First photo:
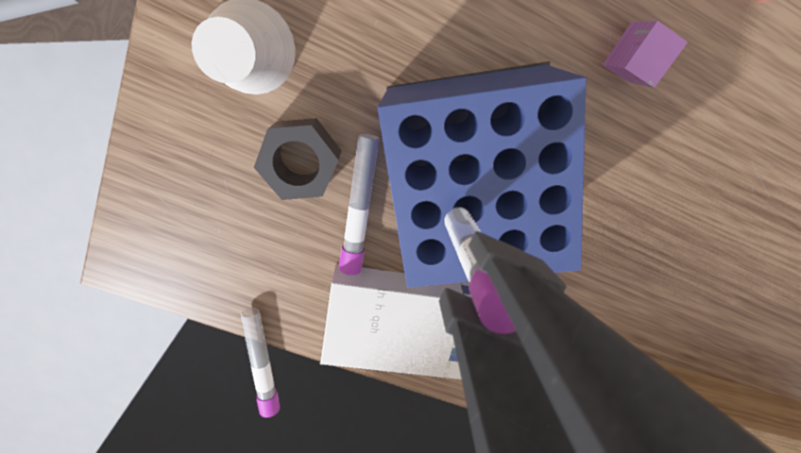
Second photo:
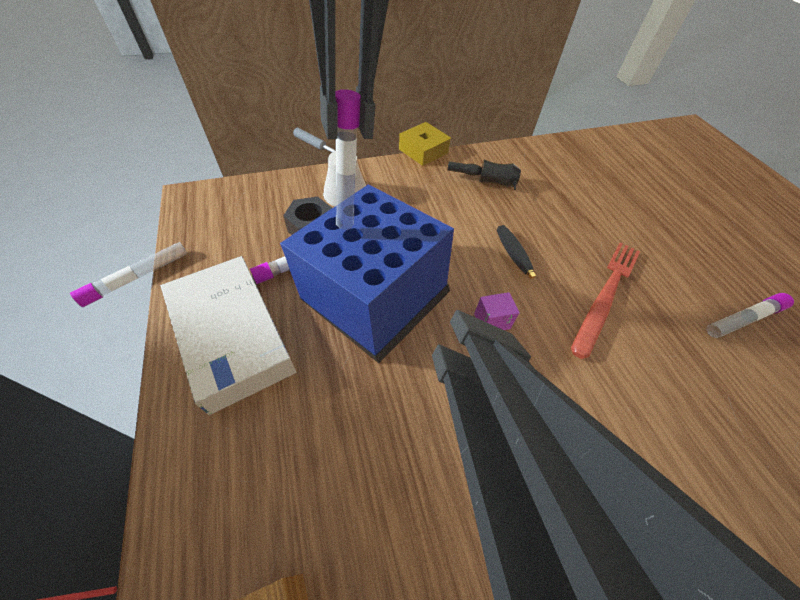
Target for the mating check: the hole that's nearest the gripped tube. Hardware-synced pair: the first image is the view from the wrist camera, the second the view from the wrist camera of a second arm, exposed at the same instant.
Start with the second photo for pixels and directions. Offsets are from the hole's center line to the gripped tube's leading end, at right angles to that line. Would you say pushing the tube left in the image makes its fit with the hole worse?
Yes
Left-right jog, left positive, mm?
-4.2 mm
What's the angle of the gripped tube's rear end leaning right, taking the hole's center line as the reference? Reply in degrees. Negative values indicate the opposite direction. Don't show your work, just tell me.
9
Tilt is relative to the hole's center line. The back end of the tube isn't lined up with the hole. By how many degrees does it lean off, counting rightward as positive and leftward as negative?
+9°
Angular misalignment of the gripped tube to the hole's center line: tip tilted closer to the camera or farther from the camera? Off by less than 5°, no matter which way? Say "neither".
neither
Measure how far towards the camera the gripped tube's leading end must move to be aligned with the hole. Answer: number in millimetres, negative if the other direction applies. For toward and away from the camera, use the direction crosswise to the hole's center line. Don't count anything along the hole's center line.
3.6
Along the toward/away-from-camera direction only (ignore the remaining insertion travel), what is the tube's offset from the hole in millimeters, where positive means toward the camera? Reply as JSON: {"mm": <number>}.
{"mm": -3.6}
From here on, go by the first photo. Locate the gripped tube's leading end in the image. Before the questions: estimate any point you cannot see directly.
[457, 219]
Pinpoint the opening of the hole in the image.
[468, 210]
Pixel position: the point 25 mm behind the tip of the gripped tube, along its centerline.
[467, 237]
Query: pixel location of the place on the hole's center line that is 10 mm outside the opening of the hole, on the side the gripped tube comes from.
[470, 219]
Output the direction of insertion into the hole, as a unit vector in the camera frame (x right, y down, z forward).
[0.04, -0.42, 0.91]
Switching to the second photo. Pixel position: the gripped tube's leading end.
[344, 224]
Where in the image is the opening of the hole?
[352, 234]
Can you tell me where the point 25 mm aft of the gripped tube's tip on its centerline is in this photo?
[345, 193]
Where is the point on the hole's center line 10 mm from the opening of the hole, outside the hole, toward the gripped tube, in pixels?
[350, 223]
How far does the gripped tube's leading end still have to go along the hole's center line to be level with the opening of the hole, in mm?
6.7 mm
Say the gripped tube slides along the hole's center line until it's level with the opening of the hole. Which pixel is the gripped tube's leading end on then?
[346, 232]
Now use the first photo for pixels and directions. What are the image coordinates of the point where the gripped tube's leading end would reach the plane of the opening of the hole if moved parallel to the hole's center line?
[456, 213]
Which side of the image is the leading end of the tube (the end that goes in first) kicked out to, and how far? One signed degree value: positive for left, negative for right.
6°
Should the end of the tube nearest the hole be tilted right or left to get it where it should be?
right
